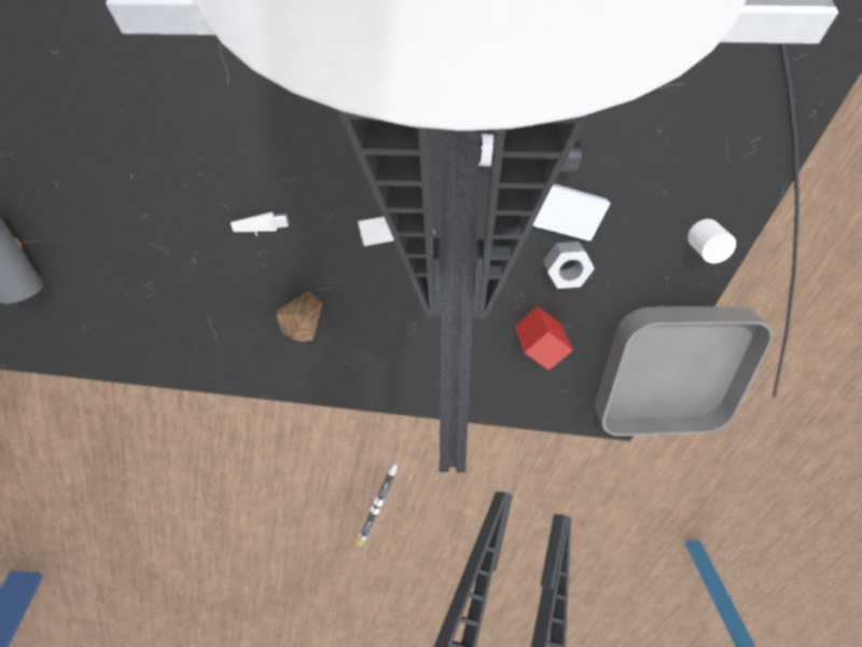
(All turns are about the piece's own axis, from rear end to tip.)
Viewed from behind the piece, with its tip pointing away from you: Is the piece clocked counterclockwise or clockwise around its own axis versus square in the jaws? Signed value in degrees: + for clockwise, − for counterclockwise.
0
